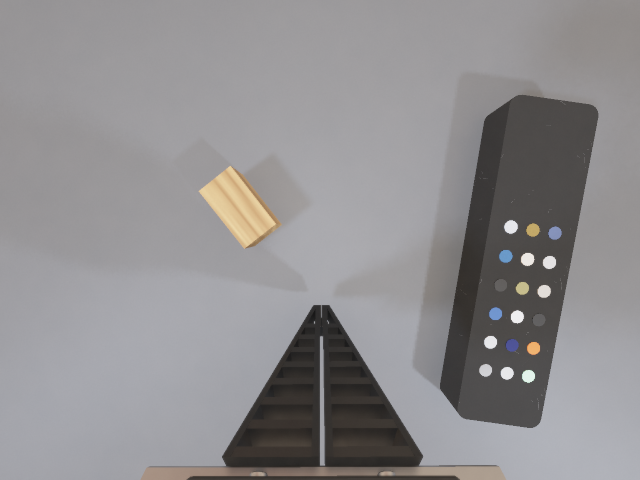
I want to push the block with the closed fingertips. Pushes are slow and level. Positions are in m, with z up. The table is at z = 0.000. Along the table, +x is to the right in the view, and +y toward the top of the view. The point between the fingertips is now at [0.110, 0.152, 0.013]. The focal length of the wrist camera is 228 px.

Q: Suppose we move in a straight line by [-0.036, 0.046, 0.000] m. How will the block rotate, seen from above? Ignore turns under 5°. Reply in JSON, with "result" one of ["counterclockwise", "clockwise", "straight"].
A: {"result": "straight"}
